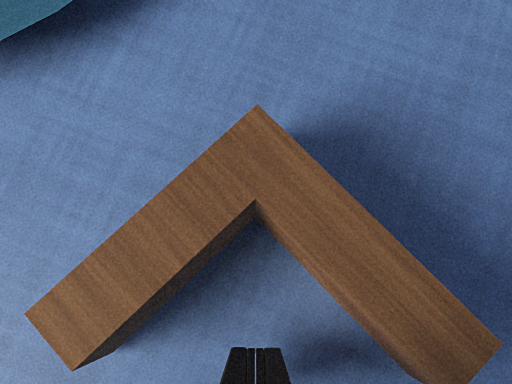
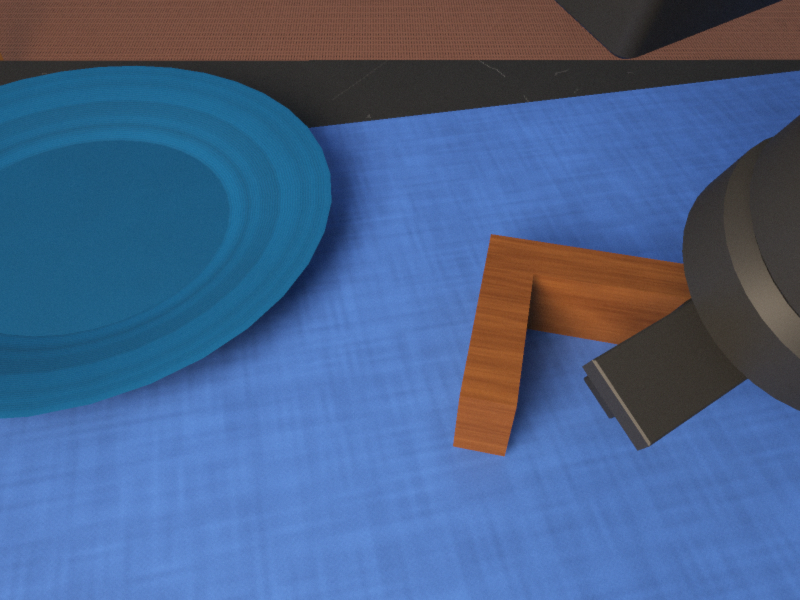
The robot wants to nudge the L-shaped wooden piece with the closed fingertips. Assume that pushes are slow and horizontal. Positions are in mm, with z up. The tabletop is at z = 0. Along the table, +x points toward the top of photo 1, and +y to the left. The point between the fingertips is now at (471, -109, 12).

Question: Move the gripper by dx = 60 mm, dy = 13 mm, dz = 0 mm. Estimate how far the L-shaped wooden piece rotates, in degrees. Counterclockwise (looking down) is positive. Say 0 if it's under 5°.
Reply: -24

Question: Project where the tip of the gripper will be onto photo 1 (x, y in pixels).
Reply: (216, 177)
